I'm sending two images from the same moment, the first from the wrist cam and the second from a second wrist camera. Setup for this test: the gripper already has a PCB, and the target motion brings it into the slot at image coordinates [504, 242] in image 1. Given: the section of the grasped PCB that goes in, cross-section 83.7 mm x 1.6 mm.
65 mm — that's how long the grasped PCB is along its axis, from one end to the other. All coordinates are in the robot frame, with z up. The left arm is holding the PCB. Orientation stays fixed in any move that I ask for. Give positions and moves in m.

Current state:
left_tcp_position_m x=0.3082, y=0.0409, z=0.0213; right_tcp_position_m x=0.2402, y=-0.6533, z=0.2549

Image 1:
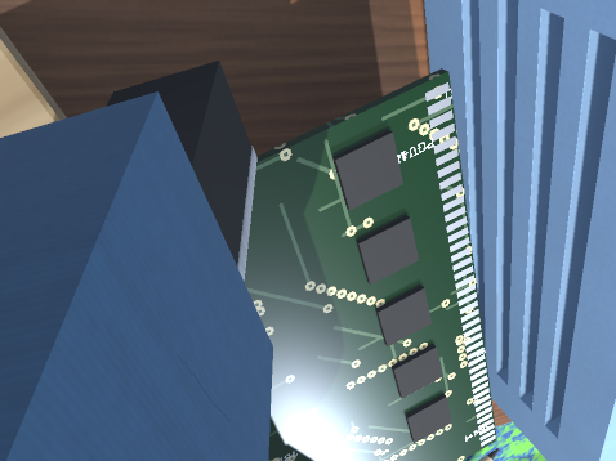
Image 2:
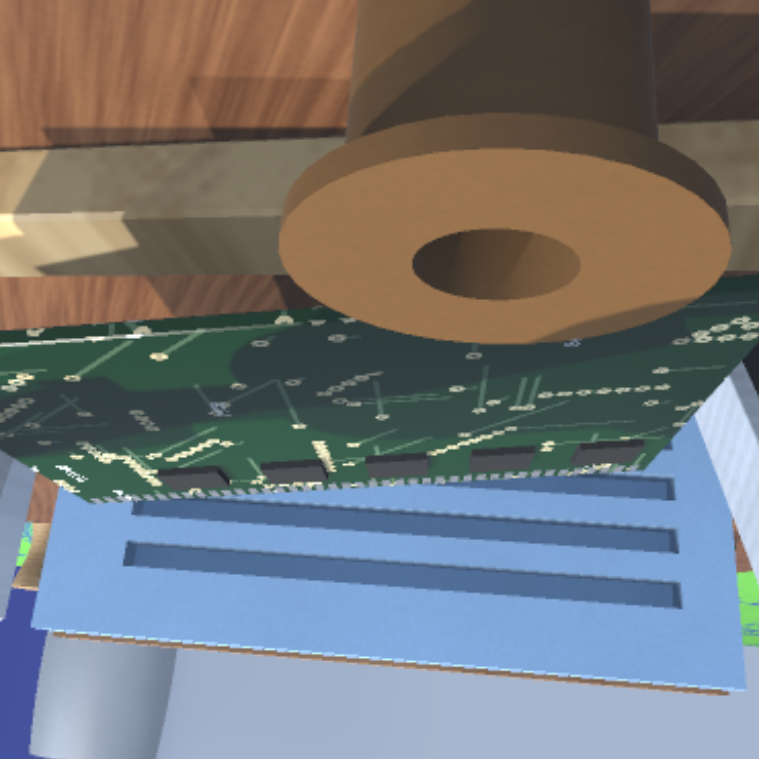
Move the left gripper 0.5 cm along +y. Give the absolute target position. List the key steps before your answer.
Now at x=0.3082, y=0.0409, z=0.0213
Move by x=0.0000, y=0.0050, z=0.0000
x: 0.3082 + 0.0000 = 0.3082
y: 0.0409 + 0.0050 = 0.0459
z: 0.0213 + 0.0000 = 0.0213
Answer: x=0.3082, y=0.0459, z=0.0213
